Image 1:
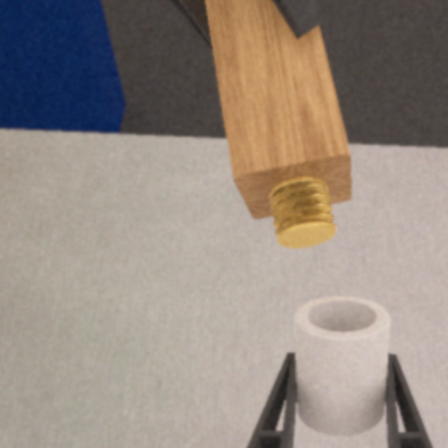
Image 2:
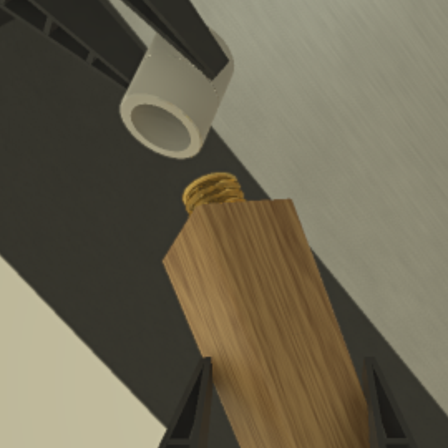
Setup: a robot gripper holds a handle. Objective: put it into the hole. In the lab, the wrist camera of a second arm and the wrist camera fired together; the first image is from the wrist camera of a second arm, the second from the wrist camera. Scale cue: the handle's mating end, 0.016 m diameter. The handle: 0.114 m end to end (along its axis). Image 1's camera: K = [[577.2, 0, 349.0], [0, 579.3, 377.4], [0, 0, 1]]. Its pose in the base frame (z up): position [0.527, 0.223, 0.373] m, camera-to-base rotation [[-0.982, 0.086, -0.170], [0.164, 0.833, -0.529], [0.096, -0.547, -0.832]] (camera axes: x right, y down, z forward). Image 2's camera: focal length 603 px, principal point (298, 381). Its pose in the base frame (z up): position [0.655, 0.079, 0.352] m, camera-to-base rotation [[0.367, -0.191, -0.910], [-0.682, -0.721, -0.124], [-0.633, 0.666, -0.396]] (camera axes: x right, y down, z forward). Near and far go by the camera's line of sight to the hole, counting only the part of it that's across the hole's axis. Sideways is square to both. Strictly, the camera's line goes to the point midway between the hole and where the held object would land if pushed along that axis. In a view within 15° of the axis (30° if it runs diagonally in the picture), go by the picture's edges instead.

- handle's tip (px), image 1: (307, 238)
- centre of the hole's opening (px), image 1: (342, 315)
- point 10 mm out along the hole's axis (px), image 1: (342, 277)
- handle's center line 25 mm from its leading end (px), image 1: (288, 146)
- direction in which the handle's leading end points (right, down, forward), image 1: [0.20, 0.98, -0.09]
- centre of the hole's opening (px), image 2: (160, 128)
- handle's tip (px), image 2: (209, 188)
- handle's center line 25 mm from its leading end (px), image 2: (242, 271)
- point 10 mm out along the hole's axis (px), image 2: (147, 157)
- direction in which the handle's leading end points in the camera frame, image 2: [-0.36, -0.92, 0.15]
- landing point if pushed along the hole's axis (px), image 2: (226, 148)
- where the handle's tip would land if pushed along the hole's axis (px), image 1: (308, 287)
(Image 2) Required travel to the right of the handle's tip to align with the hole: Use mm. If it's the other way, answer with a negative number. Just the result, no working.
-18
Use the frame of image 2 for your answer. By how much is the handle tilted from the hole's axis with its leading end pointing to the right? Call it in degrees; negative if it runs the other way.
-39
